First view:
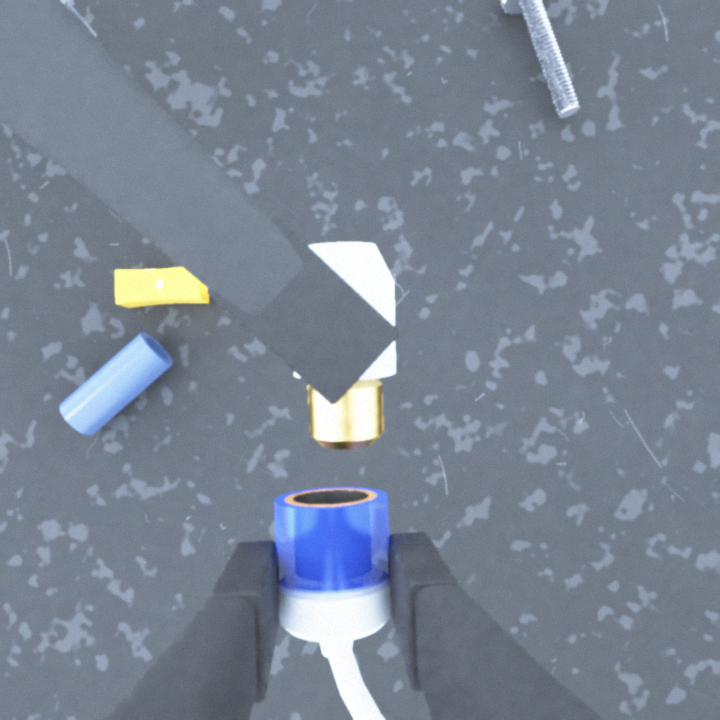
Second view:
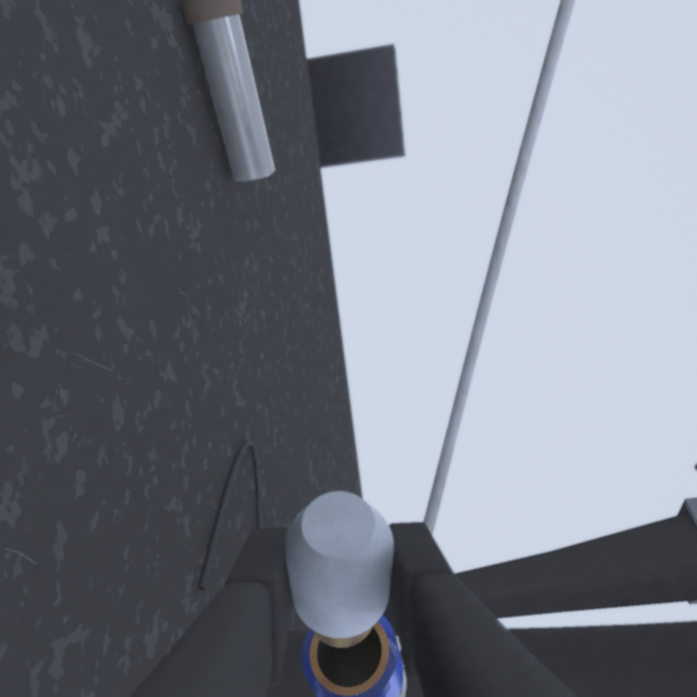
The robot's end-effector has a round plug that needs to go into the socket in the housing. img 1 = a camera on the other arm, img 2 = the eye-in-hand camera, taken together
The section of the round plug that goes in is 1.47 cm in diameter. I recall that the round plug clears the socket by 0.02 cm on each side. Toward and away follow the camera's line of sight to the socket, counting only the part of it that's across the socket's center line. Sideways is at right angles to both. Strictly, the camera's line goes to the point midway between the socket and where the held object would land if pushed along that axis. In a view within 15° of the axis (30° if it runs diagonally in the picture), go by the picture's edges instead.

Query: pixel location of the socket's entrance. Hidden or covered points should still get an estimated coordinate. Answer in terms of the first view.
(331, 497)
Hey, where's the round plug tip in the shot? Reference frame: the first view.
(346, 443)
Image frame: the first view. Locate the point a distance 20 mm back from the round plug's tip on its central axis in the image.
(343, 342)
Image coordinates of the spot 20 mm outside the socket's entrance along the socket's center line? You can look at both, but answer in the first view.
(327, 395)
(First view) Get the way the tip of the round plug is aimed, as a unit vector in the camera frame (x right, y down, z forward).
[0.03, 0.99, 0.11]
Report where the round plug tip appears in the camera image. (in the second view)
(341, 616)
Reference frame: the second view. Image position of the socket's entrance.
(349, 650)
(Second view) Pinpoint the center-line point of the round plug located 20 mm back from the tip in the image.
(340, 573)
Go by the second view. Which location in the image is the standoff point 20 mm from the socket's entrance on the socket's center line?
(334, 615)
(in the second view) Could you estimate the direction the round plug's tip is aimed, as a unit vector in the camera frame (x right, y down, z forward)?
[0.01, 0.74, 0.68]
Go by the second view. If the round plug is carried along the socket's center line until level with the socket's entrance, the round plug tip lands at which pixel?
(348, 634)
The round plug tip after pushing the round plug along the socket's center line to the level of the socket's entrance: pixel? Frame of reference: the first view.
(348, 496)
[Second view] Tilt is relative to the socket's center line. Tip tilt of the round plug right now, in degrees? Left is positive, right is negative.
+8.1°
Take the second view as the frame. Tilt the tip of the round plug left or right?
Right
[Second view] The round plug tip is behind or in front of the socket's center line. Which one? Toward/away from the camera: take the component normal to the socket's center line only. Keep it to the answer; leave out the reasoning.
Behind
